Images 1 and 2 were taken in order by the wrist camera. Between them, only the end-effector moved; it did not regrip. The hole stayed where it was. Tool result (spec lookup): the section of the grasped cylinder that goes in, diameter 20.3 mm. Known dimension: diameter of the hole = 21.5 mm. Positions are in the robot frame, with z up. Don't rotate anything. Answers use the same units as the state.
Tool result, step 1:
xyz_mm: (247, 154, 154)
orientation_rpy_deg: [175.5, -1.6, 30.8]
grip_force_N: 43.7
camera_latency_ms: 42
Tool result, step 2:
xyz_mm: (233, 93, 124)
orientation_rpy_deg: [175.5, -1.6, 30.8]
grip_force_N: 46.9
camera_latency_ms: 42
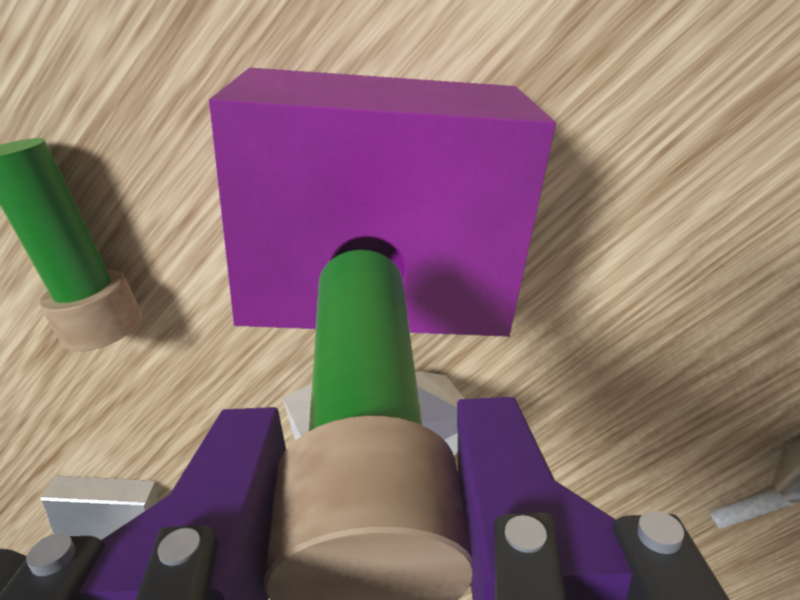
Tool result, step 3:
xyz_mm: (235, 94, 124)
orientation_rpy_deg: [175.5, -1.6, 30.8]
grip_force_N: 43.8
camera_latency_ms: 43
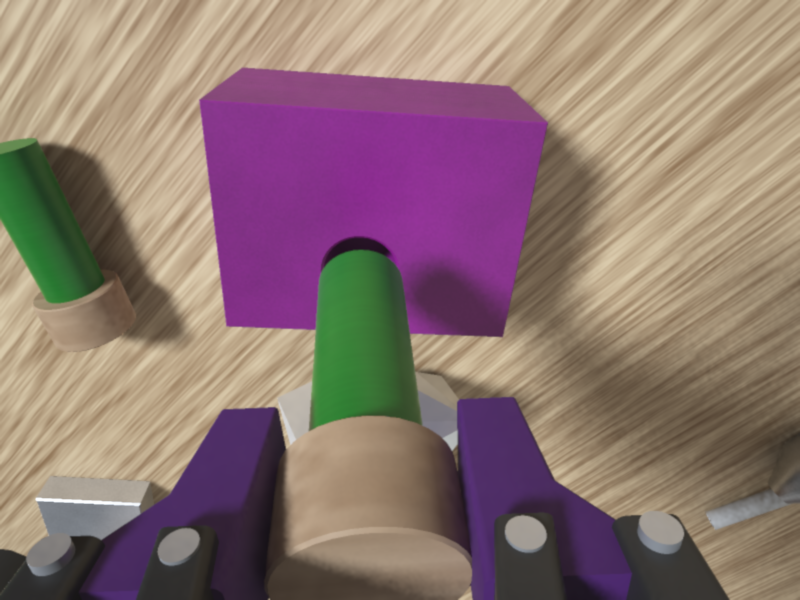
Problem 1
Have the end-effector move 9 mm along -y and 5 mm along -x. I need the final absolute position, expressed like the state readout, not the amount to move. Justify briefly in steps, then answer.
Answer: Now at (235, 94, 124)
Move by (-5, -9, 0)
x: 235 - 5 = 230
y: 94 - 9 = 85
z: 124 + 0 = 124
Answer: (230, 85, 124)
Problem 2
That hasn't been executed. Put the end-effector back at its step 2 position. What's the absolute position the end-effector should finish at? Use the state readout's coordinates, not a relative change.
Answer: (233, 93, 124)
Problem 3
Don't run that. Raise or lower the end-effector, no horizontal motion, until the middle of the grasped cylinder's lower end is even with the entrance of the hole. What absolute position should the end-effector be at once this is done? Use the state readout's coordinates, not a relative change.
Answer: (235, 94, 97)
